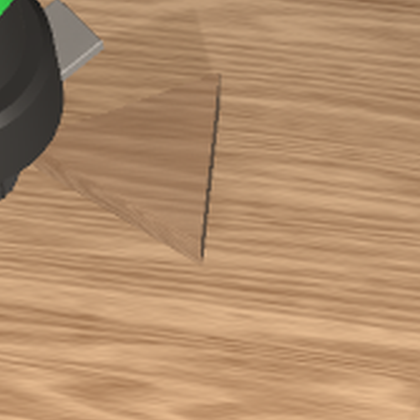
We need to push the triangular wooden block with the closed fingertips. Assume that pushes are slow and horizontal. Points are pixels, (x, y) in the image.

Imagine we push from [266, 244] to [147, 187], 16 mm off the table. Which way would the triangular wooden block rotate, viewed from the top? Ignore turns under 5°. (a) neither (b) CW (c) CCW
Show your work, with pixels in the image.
In the image, it goes mostly left.
The center of mass is at [150, 163].
The push's line passes below the center of mass.
Pushing left, below the center of mass, turns it clockwise.
Answer: b
